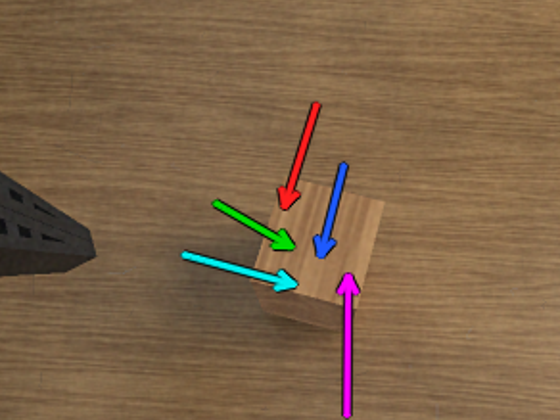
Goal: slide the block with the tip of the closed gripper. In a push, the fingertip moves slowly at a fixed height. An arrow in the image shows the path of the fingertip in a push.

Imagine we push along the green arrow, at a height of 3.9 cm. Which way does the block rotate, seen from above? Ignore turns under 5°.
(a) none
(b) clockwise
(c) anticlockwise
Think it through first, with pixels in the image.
The push goes from [215, 203] to [291, 246].
In the image, it goes mostly right.
The center of mass is at [318, 261].
The push's line passes through the center of mass.
Pushing right, through the center of mass, slides it with almost no turn.
Answer: a
